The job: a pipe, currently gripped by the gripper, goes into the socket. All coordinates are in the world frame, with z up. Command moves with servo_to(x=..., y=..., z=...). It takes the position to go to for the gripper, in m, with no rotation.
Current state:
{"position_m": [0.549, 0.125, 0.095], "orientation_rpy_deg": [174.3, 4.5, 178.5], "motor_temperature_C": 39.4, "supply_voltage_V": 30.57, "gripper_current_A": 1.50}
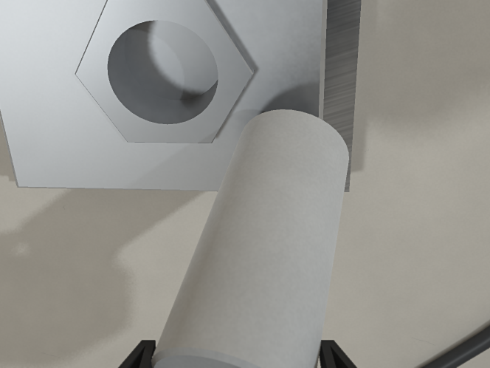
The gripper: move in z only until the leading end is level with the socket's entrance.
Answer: servo_to(x=0.549, y=0.125, z=0.089)
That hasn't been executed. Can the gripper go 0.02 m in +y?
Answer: servo_to(x=0.549, y=0.145, z=0.095)
